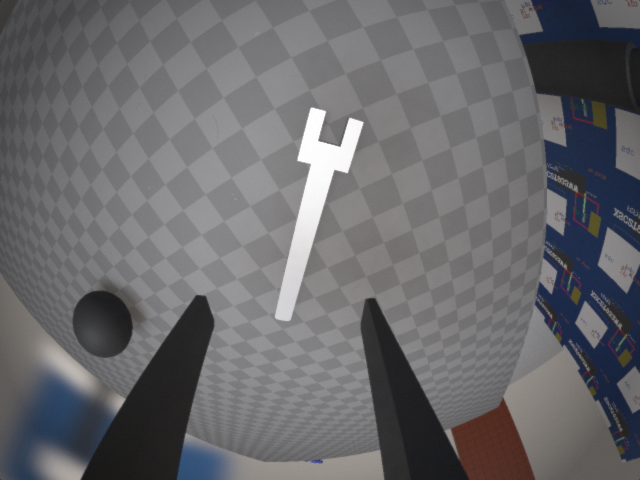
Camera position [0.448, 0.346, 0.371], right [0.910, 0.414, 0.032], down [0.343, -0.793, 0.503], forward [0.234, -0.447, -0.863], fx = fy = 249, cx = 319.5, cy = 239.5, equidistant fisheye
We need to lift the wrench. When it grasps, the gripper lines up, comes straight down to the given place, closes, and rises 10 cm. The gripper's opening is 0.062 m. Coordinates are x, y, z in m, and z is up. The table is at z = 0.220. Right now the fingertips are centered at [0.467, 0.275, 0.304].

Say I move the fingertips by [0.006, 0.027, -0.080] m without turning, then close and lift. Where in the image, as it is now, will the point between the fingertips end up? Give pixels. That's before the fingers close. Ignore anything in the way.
[319, 189]

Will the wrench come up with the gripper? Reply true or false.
true
